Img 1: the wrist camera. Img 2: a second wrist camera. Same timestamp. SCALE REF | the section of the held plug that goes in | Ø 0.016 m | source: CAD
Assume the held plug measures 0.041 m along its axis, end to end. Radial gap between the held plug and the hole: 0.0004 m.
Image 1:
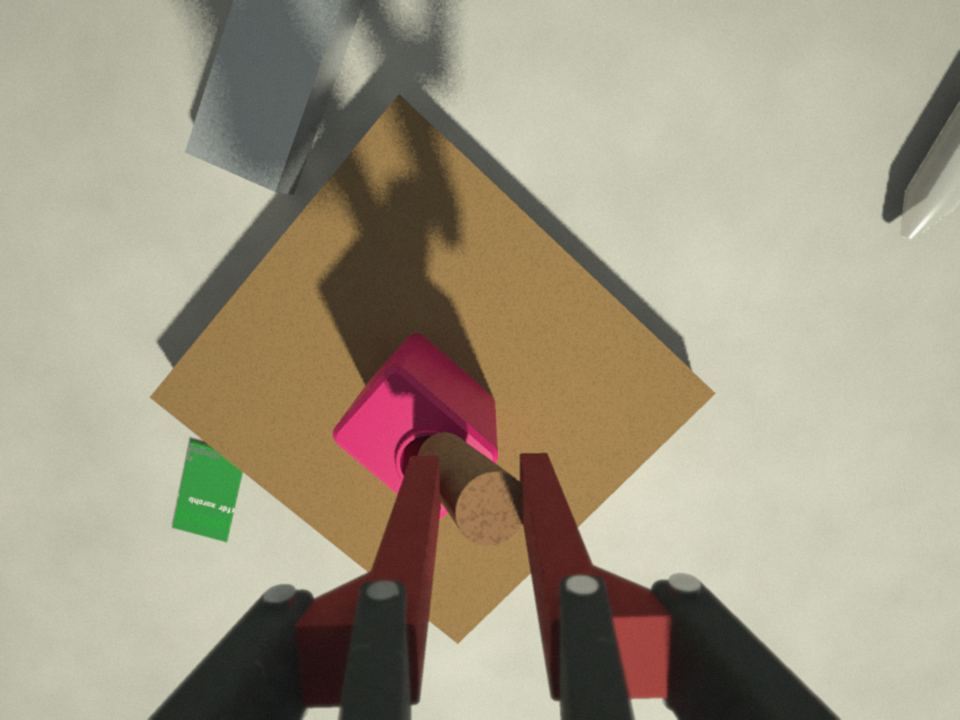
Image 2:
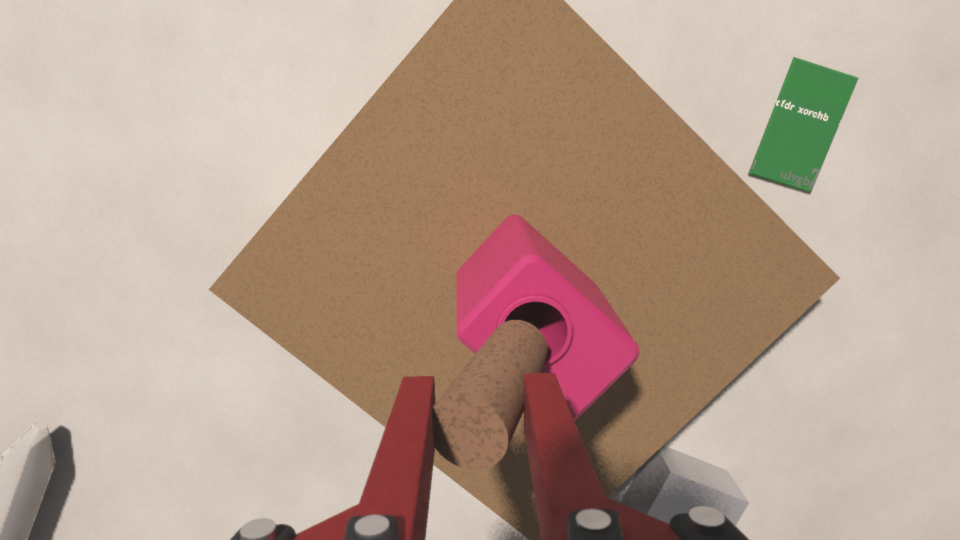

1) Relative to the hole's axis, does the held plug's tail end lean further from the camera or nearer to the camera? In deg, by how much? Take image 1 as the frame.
Nearer, 8°

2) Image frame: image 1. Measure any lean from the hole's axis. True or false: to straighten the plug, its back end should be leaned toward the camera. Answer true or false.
false

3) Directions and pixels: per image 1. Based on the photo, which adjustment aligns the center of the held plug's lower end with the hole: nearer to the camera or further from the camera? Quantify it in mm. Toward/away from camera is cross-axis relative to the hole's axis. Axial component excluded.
Further, 3.5 mm

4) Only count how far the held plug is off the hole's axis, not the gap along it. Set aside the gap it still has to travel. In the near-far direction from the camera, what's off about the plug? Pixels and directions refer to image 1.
It's too near the camera.

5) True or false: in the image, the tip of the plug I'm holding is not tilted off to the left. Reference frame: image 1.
False

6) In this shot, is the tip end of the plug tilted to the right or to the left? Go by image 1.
It's tilted to the left.

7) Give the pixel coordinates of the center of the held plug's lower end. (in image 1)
(442, 457)

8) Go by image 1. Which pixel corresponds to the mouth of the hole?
(428, 463)

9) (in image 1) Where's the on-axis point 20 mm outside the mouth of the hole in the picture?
(421, 492)

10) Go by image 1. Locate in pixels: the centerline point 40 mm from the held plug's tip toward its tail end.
(491, 507)

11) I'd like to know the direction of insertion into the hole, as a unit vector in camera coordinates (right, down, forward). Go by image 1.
[0.01, -0.21, 0.98]

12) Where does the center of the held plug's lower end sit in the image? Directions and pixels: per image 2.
(518, 346)

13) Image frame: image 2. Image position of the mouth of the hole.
(534, 332)

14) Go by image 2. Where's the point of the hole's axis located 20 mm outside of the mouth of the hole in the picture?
(544, 363)

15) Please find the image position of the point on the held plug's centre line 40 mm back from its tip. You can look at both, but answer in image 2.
(468, 430)

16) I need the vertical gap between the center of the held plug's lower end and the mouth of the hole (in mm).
2.6 mm

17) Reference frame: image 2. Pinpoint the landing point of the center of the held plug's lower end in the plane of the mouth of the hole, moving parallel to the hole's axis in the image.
(518, 342)

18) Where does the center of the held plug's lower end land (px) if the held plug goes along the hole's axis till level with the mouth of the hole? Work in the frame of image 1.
(443, 454)
